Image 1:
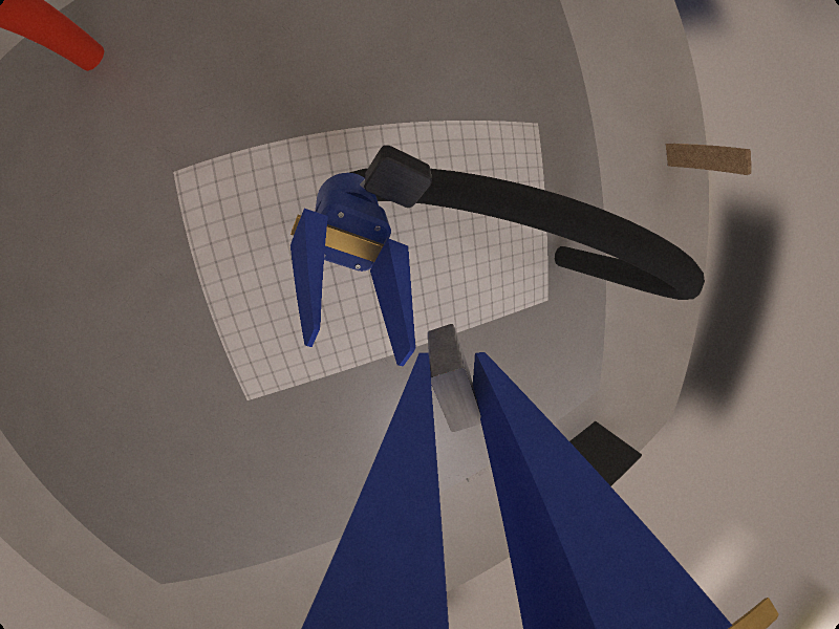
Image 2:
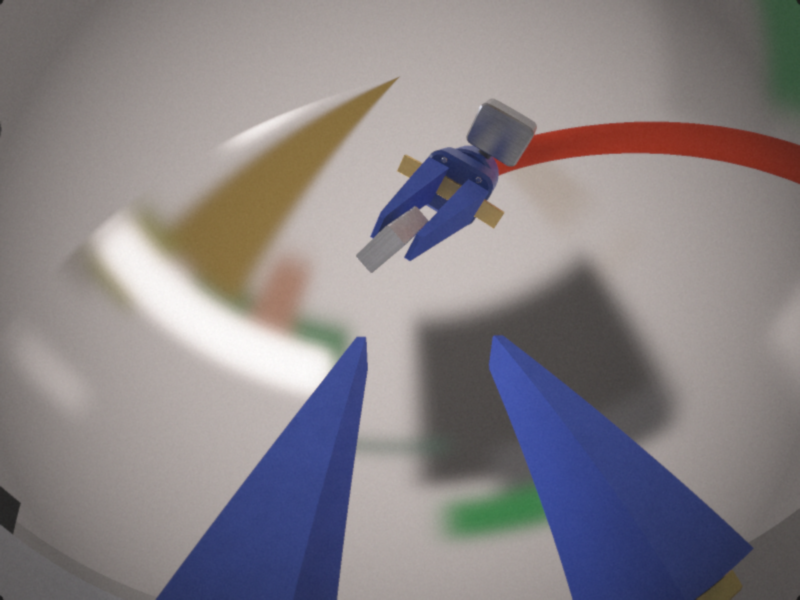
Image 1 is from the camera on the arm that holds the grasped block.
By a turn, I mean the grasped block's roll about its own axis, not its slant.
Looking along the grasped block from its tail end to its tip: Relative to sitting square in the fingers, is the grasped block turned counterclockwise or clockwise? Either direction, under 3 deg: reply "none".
Counterclockwise

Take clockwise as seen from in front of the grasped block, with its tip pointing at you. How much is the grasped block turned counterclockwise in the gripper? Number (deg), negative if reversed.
-20
